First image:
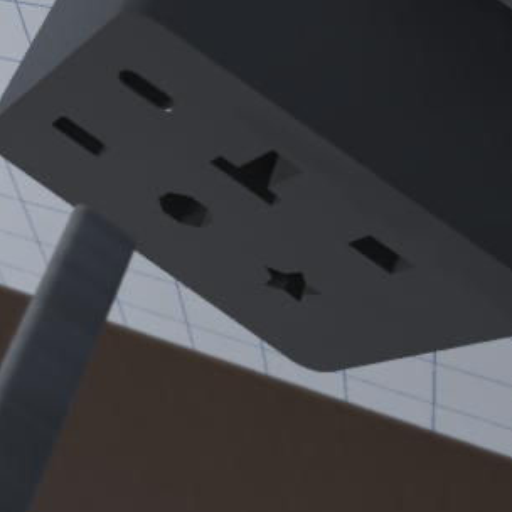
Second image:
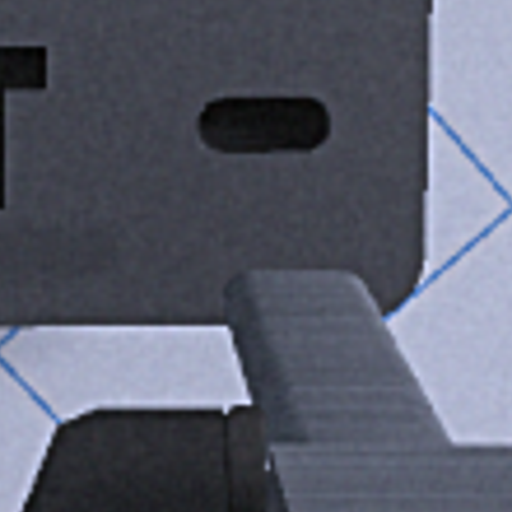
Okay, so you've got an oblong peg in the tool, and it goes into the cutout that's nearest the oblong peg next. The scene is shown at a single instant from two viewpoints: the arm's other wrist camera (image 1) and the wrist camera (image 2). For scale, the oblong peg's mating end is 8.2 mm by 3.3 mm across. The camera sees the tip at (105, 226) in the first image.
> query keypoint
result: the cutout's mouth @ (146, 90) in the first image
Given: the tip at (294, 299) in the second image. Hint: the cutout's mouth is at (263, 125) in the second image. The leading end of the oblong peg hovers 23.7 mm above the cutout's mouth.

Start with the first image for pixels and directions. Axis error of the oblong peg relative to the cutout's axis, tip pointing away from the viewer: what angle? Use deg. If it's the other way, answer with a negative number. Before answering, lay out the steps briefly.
If it were straight, the oblong peg would be seen about 63° from end-on
It's seen about 63° from end-on
Its rear end leans 63 - 63 = 0°
Final answer: 0
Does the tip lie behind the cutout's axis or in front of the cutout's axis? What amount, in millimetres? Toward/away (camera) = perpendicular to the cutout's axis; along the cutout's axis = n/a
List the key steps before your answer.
Tip at (105, 226), cutout at (146, 90)
Gap along the axis ≈ 23.7 mm
Pushed straight in, it lands at (172, 73)
Its miss has a component of 26.6 px toward the viewer
Scale that way ≈ 4.46 px/mm
Offset = 26.6 / 4.46 = 6.0 mm
Final answer: in front, 6.0 mm
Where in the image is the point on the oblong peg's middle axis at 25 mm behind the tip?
(15, 432)
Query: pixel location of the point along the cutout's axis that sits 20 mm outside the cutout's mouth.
(90, 213)
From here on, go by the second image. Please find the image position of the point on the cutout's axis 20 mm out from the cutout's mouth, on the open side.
(292, 177)
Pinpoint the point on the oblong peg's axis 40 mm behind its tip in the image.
(373, 483)
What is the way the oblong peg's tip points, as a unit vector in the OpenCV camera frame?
[0.00, -0.25, 0.97]
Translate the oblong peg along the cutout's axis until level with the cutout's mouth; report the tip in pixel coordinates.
(260, 223)
